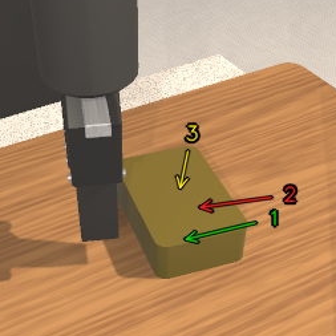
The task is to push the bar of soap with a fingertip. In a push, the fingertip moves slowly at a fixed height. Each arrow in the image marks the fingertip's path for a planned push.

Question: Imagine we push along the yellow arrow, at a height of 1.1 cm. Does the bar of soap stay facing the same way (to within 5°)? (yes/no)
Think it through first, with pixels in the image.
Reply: The push goes from (187, 151) to (180, 187).
In the image, it goes mostly down.
The center of mass is at (177, 208).
The push's line passes through the center of mass.
Pushing down, through the center of mass, slides it with almost no turn.
Answer: yes
